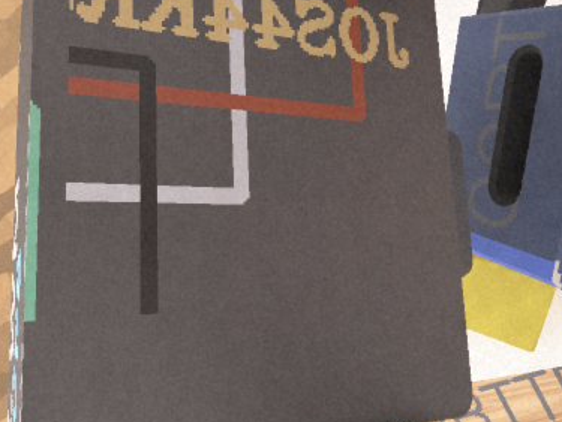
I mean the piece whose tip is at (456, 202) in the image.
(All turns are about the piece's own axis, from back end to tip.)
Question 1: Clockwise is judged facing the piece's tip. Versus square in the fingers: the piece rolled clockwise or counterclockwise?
clockwise
